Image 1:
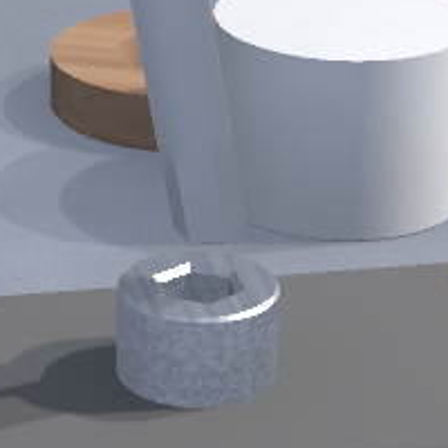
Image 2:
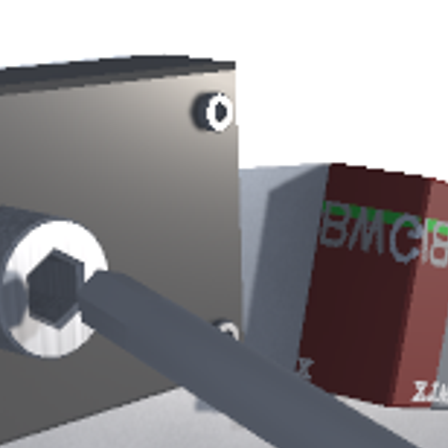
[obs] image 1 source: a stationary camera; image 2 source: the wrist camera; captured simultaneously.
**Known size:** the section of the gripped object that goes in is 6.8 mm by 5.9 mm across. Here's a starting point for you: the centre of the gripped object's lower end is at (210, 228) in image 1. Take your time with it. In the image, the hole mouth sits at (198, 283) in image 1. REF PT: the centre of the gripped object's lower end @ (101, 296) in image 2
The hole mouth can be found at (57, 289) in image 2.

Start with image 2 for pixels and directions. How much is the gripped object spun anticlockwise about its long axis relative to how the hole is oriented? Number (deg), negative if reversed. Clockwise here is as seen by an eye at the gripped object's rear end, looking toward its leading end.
14

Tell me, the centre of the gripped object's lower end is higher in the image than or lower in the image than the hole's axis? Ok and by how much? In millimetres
Higher, 0.3 mm

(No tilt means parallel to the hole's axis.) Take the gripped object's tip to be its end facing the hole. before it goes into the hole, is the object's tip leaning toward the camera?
no

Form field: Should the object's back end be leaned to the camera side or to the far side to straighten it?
The back end should be leaned 8° to the far side.

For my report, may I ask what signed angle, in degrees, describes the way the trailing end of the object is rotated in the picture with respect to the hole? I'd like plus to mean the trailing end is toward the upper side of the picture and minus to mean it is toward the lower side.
-12°

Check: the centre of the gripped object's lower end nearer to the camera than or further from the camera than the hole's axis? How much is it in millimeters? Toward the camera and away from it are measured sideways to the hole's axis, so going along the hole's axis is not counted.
Further, 0.9 mm

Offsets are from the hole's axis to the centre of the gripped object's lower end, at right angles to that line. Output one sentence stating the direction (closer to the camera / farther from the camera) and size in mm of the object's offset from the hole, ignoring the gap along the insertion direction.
The object is 0.9 mm farther from the camera.

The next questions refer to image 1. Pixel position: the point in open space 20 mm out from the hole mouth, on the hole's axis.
(203, 83)

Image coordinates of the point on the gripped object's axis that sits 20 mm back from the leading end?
(177, 44)

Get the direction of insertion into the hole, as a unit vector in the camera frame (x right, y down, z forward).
[-0.01, 0.90, 0.44]

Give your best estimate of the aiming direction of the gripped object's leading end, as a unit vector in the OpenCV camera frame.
[0.16, 0.79, 0.59]

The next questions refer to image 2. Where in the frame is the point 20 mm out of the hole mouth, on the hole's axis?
(194, 321)

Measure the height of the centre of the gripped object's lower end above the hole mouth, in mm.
5.6 mm

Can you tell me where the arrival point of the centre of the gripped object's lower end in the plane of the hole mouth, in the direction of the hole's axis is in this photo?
(64, 288)

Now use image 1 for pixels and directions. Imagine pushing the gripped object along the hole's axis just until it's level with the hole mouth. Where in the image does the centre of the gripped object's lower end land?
(209, 282)
